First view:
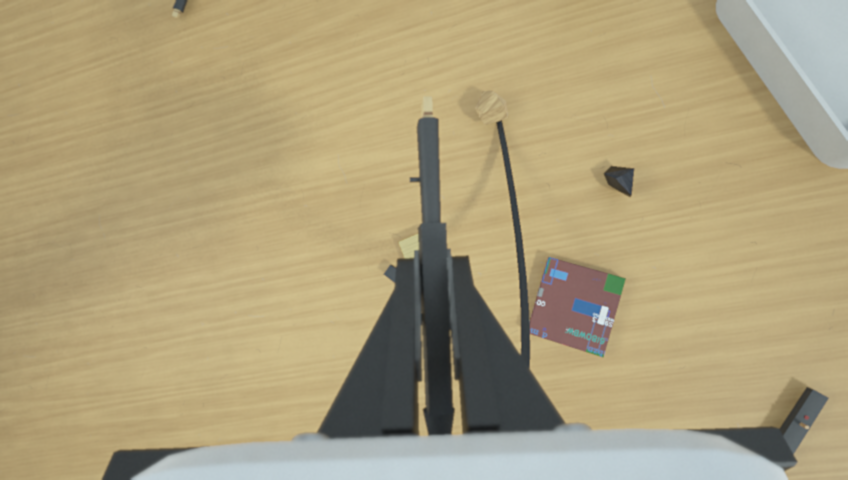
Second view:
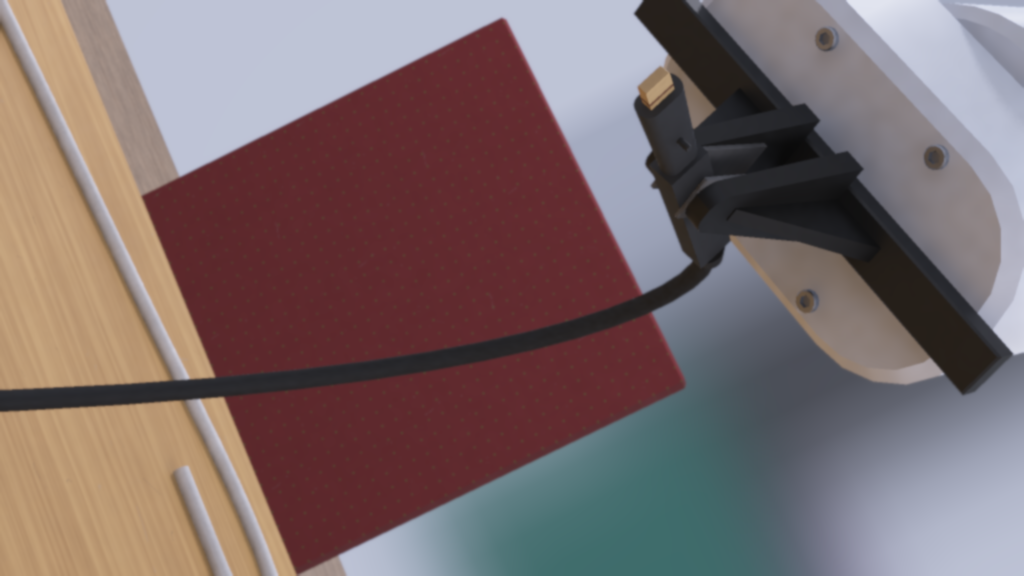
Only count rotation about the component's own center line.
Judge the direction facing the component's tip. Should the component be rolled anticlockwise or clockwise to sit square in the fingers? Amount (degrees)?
Clockwise, 7°
